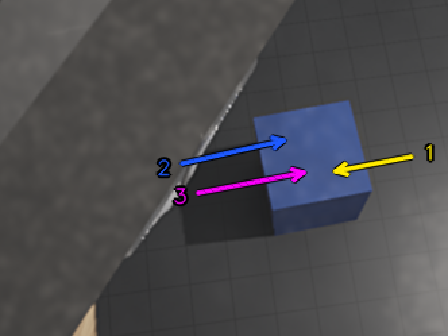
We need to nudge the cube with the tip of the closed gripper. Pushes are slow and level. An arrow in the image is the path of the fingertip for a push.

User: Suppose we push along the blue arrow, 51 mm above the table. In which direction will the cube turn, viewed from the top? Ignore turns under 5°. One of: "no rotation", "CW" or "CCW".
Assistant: CW
